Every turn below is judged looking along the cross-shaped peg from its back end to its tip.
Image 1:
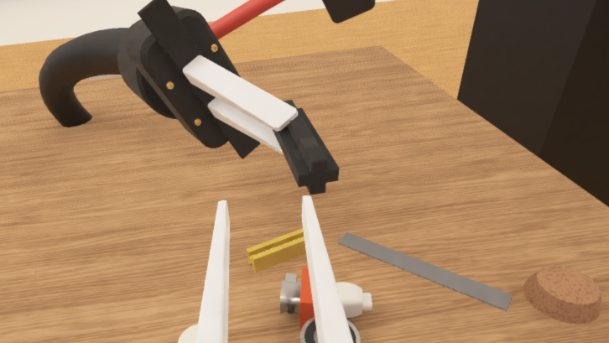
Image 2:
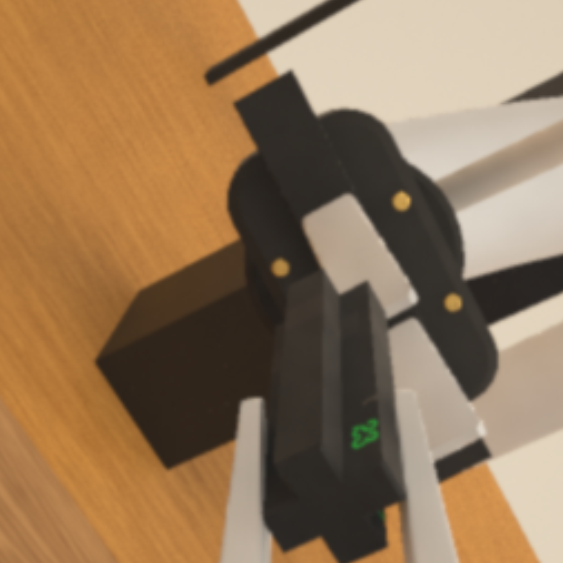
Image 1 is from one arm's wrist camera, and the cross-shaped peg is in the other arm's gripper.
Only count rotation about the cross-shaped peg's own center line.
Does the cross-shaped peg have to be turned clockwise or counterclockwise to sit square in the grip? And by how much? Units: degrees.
25° clockwise
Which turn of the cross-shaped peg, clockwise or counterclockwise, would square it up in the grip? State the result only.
Clockwise
